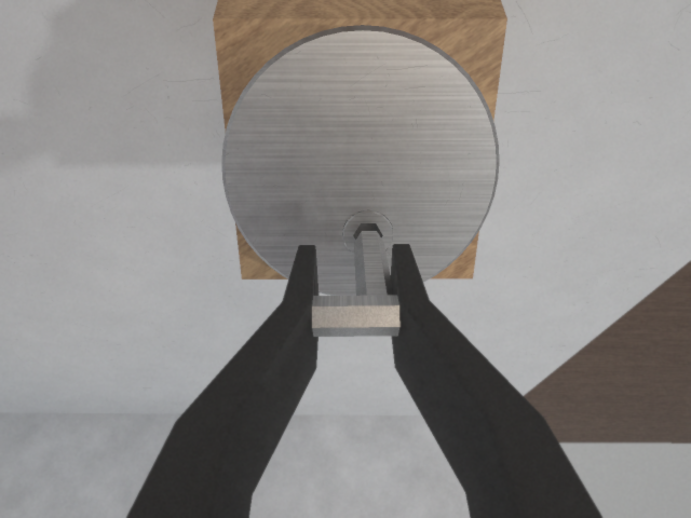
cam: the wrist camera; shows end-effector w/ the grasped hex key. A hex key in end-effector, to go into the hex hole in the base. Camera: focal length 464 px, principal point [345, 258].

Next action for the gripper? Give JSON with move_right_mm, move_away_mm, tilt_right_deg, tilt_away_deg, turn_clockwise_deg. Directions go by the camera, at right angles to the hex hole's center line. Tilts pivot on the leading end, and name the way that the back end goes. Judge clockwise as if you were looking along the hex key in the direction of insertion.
{"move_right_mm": 0.0, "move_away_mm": 0.0, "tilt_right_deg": 0, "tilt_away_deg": 0, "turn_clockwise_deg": 1}
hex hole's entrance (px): [368, 235]
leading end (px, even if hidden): [368, 242]
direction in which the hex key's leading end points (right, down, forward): [0.00, -0.43, 0.90]
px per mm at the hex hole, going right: 3.2
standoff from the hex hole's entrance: 5 mm
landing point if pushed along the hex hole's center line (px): [368, 235]
